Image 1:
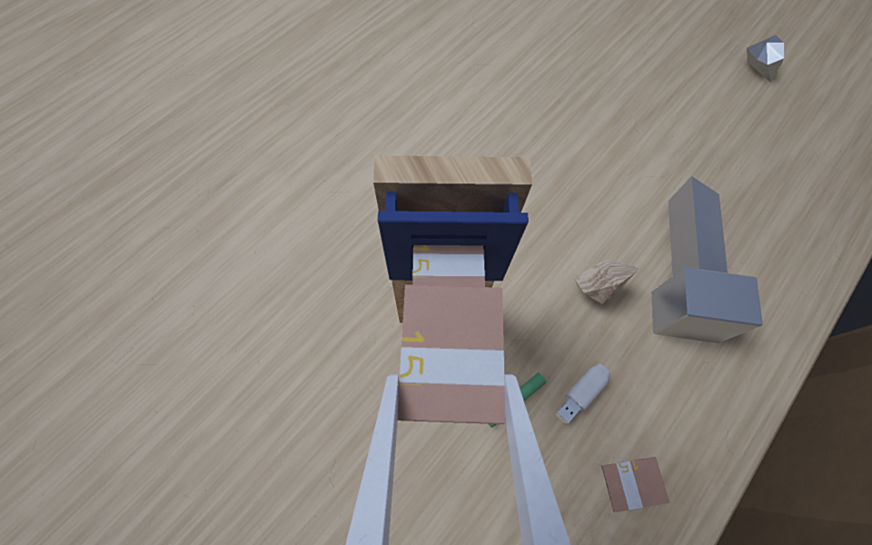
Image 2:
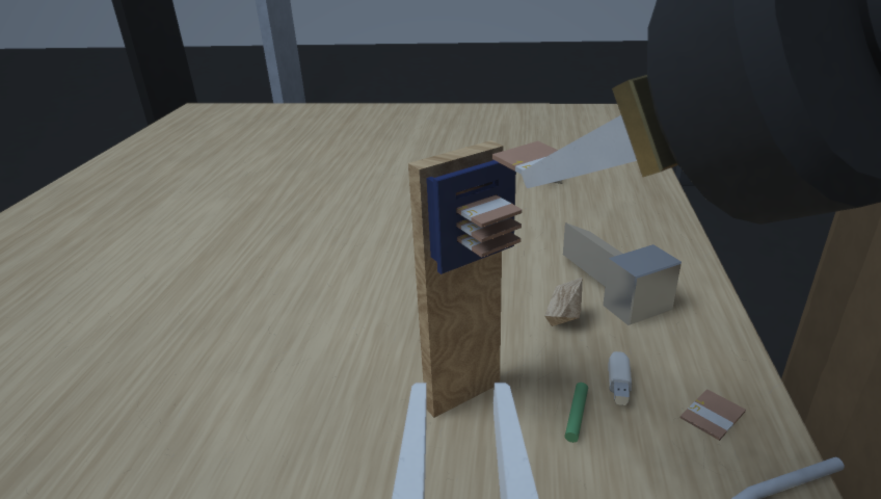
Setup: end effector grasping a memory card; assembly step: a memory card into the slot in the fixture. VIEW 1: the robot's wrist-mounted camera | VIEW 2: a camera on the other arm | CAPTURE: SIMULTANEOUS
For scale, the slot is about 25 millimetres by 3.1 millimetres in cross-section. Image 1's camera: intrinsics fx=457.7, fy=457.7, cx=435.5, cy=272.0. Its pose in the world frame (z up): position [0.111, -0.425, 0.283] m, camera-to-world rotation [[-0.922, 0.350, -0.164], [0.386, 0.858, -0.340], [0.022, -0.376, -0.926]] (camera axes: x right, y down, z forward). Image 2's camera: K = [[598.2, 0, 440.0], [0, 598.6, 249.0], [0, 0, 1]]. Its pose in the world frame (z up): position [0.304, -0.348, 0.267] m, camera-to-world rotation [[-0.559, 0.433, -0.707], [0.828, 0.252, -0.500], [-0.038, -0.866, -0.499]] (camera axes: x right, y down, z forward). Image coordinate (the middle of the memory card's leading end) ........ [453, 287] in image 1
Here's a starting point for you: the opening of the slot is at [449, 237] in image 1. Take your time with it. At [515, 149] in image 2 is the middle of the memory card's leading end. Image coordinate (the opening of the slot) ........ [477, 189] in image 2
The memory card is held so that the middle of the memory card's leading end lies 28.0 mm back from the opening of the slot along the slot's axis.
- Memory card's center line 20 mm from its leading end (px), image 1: [451, 368]
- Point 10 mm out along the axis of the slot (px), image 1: [449, 265]
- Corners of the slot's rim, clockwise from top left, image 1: [411, 235], [487, 235], [486, 240], [411, 239]
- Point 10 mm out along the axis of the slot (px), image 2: [490, 196]
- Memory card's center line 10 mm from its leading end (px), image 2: [530, 156]
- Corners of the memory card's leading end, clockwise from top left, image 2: [492, 154], [537, 140], [537, 145], [492, 158]
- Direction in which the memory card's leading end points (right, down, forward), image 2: [-0.52, -0.42, 0.74]
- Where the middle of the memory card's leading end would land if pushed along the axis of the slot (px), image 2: [476, 132]
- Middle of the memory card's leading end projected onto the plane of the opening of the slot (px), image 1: [452, 190]

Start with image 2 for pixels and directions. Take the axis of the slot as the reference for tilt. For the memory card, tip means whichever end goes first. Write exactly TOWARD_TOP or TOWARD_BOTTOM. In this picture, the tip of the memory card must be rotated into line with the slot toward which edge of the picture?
TOWARD_BOTTOM

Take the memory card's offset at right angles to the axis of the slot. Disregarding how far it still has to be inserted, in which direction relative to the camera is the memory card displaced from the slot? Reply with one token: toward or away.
toward

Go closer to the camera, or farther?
Farther.

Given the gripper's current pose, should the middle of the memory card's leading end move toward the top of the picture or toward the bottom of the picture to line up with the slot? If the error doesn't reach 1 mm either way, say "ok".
Down

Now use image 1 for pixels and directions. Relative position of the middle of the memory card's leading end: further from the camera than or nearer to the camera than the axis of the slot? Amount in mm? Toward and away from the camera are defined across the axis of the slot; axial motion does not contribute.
28.5 mm nearer
